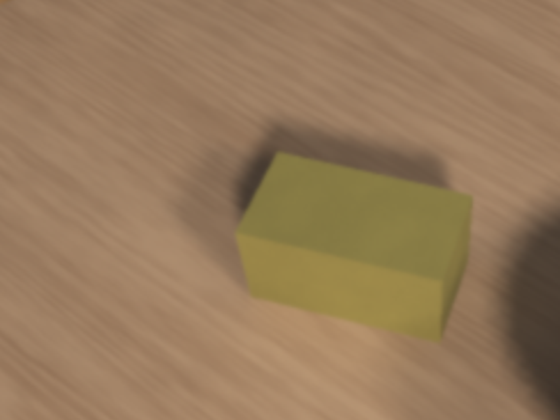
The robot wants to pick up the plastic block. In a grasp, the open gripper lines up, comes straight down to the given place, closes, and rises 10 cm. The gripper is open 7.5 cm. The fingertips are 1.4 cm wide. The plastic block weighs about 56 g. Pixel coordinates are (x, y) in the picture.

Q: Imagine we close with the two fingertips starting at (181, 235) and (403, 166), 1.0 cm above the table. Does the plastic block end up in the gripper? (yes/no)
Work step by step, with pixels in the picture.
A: Way in: clear.
The fingers overlap it by 2.0 cm from their tips.
They meet a corner or a slope.
That's too steep for friction to hold.
Answer: no
